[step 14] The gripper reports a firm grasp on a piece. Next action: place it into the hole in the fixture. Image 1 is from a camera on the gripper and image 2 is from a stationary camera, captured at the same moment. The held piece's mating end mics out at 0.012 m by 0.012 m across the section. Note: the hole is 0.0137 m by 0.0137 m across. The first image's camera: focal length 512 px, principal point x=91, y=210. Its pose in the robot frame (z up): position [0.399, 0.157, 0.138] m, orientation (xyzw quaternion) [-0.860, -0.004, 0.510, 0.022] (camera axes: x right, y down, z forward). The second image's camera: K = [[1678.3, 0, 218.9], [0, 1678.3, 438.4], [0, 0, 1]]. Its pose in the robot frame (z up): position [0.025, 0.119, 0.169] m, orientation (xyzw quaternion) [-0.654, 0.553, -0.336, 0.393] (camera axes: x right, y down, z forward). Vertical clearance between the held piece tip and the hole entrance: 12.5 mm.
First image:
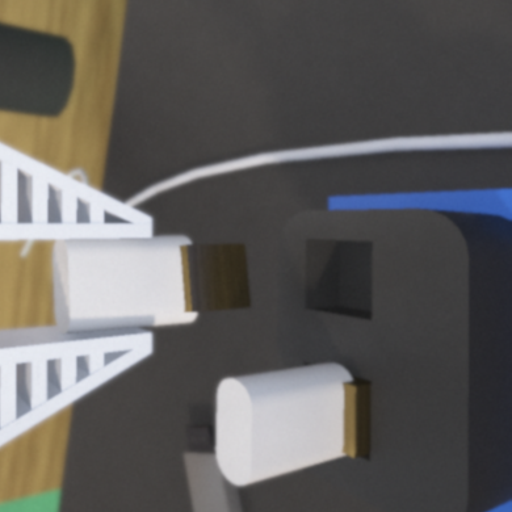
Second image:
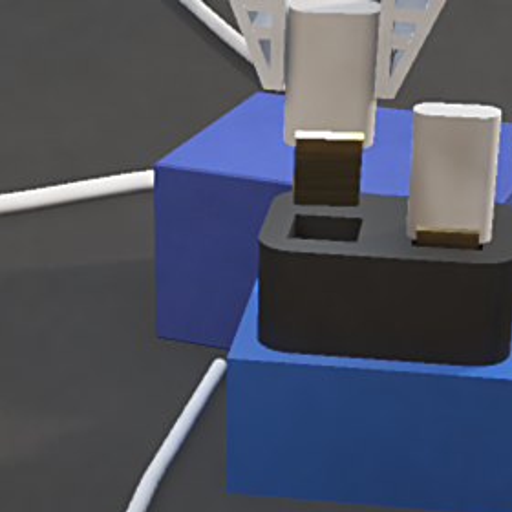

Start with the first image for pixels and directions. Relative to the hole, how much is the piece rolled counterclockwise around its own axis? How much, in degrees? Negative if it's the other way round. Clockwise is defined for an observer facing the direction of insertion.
8
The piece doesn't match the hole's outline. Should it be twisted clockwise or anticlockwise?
clockwise
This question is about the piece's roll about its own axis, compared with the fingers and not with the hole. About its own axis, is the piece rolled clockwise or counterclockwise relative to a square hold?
counterclockwise
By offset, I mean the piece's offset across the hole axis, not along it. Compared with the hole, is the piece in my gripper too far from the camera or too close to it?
It's too far from the camera.
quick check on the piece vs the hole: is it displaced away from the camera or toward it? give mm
away from the camera, 14.9 mm
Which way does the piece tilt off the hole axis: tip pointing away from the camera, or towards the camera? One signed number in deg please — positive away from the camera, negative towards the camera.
-5
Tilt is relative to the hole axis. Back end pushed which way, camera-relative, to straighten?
Toward the camera.
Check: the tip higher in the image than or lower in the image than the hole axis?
higher
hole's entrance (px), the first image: x=336, y=276
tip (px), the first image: x=228, y=276
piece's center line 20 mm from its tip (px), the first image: x=140, y=280
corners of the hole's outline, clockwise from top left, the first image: x=305, y=238, x=372, y=241, x=371, y=320, x=304, y=308
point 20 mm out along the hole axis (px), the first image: x=259, y=279
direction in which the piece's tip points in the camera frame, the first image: [0.91, 0.01, 0.40]
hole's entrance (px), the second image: x=325, y=228
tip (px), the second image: x=325, y=193
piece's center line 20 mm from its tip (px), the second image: x=331, y=90
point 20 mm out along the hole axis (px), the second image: x=329, y=129
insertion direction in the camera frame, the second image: [0.00, 0.88, 0.47]
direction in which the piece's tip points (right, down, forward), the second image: [-0.02, 0.84, 0.54]
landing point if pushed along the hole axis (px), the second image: x=322, y=255
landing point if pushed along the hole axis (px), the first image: x=273, y=275
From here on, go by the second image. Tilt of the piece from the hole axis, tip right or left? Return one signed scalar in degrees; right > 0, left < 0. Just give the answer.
-1
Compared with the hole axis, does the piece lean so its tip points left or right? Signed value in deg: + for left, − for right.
1
